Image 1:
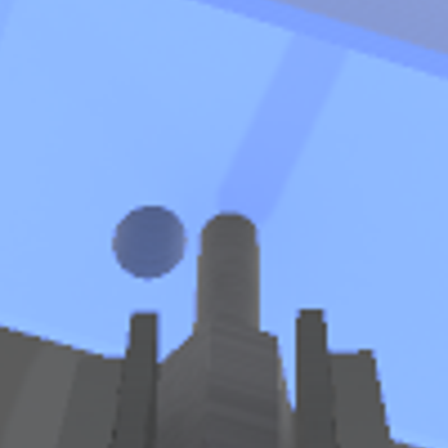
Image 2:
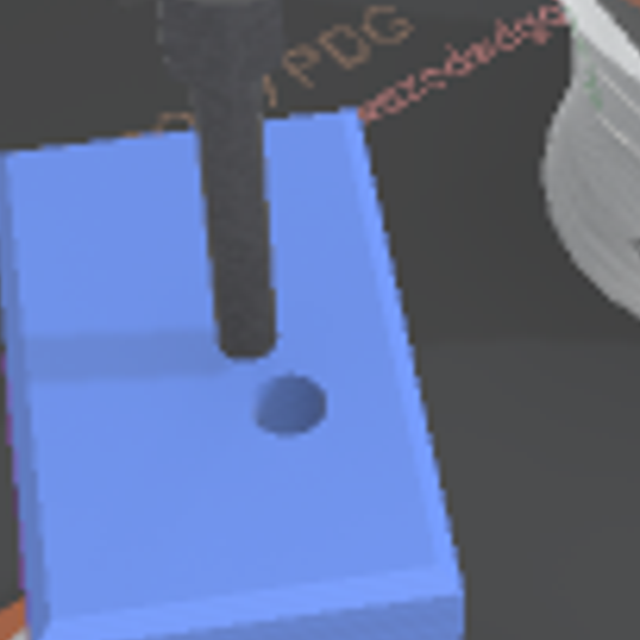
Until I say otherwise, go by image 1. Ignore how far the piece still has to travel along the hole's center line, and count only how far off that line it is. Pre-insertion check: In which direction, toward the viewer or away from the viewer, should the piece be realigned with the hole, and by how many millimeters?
Away from the viewer, 0.8 mm
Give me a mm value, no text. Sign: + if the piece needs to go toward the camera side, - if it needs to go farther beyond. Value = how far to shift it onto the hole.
-0.8
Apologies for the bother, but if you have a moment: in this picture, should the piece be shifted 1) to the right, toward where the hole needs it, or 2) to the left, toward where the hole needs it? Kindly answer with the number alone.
2
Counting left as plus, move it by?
6.3 mm
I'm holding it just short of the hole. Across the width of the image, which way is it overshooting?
To the right.
